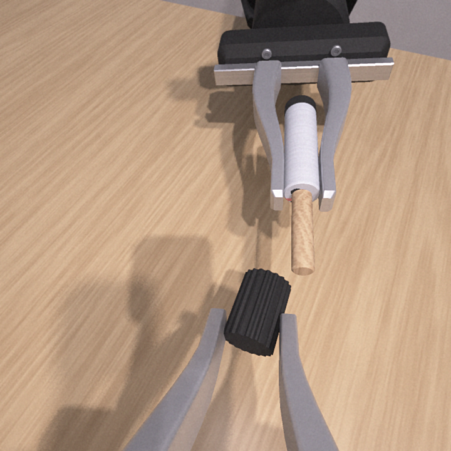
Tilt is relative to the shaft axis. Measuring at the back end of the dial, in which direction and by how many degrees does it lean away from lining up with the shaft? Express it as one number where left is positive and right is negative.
+14°
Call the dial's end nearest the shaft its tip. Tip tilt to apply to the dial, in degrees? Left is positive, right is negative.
+14°
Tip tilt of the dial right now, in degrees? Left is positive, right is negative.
-14°
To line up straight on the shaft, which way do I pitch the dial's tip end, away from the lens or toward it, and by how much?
Toward the lens, 4°
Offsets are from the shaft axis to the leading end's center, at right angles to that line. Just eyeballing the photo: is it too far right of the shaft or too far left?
It's too far left.
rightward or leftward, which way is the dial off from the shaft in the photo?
leftward
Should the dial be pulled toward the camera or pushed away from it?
pulled
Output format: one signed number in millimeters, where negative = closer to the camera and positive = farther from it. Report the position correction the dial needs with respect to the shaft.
-4
